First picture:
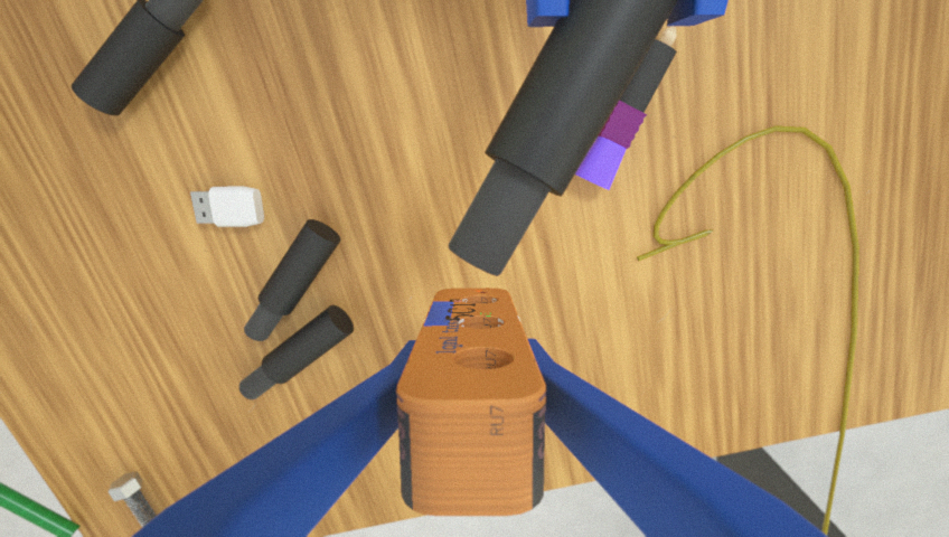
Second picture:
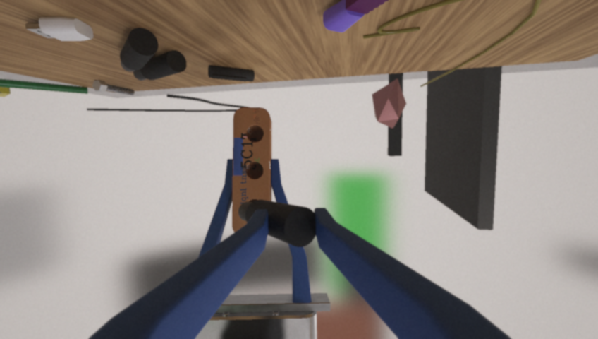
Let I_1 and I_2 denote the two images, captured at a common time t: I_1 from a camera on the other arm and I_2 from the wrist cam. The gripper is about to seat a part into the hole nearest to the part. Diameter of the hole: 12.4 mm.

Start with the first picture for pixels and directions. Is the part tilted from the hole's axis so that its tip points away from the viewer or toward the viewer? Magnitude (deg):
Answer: Away, 1 degree

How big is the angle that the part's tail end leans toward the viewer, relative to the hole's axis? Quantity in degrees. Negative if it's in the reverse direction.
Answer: 1

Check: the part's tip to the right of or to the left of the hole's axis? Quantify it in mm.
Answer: Left, 2 mm

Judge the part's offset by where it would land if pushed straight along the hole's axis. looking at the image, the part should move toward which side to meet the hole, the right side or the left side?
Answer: the right side
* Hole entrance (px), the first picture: [483, 357]
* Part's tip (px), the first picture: [473, 261]
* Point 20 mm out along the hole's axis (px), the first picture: [482, 260]
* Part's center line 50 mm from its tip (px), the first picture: [609, 24]
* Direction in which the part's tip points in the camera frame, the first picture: [-0.49, 0.86, 0.15]
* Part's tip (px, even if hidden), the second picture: [247, 211]
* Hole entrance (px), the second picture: [254, 207]
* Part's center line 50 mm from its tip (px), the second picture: [286, 222]
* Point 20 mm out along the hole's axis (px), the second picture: [250, 210]
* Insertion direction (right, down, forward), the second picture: [-0.02, 0.06, 1.00]
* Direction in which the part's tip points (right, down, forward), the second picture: [-0.52, 0.03, 0.85]
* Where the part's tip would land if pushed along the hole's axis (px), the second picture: [251, 208]
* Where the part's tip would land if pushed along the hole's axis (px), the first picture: [474, 357]
